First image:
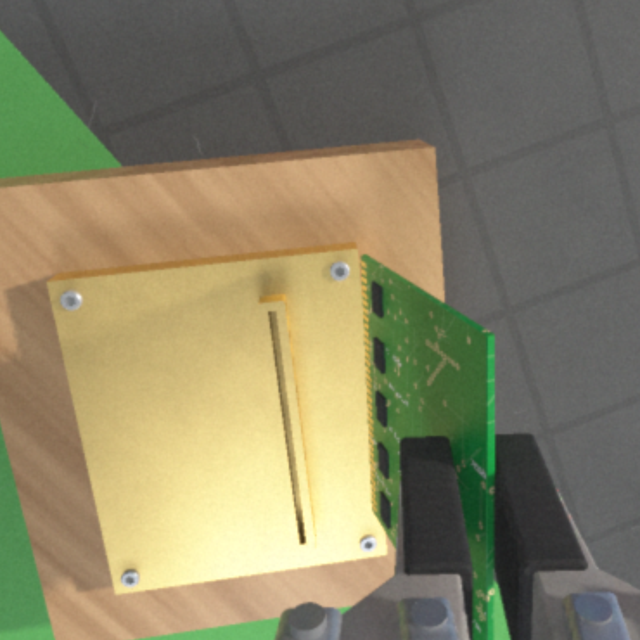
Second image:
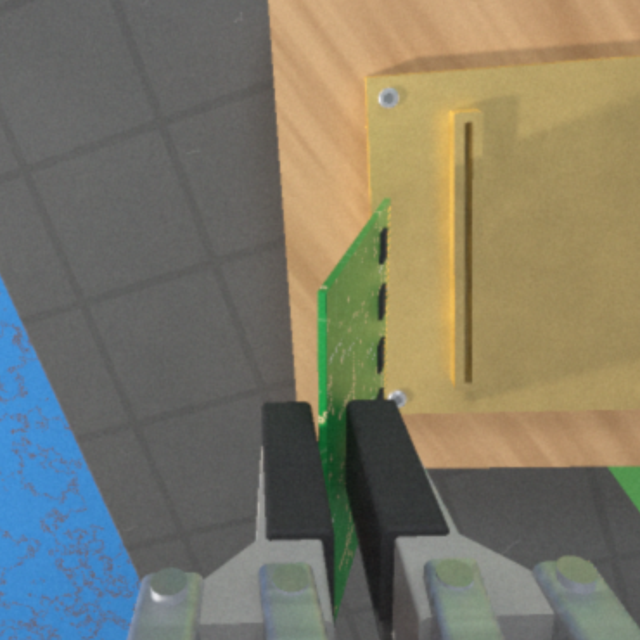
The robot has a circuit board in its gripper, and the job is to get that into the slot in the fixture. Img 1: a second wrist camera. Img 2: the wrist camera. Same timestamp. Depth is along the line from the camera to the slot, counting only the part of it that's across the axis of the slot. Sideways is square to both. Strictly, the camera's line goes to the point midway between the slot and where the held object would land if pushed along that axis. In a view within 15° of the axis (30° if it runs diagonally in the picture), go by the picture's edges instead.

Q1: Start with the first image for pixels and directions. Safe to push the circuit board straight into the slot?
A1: Not yet. Swing the circuit board's back end 15 degrees left, pivoting on its leading end. Turn it 3 degrees counterclockwise, as seen from its back end. Move the circuit board 22.3 mm left and 17.1 mm away from the camera. Then slide it straight in.

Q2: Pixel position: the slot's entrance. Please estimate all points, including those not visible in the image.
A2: (288, 433)

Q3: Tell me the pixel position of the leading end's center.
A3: (369, 388)

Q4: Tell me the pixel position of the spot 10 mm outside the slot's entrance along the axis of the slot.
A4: (286, 452)

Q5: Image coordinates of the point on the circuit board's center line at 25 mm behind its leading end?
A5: (405, 430)

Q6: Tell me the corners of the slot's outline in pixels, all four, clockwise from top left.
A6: (268, 315), (276, 314), (306, 541), (299, 542)

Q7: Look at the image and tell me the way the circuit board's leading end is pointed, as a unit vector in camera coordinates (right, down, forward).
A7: [-0.36, -0.20, 0.91]

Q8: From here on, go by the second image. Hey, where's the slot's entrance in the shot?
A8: (468, 259)

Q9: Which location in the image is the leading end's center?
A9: (384, 332)

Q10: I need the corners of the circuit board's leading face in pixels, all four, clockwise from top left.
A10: (384, 203), (390, 204), (384, 447), (378, 446)

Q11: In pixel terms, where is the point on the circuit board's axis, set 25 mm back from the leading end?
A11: (365, 378)

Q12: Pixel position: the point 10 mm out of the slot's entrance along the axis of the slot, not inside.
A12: (476, 271)

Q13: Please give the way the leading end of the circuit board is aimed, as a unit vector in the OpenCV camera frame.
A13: [0.35, -0.26, 0.90]

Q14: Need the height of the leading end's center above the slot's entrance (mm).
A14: 10.0

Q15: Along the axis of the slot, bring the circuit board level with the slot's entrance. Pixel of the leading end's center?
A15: (381, 316)

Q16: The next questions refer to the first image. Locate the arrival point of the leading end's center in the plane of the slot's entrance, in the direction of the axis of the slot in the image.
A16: (366, 372)
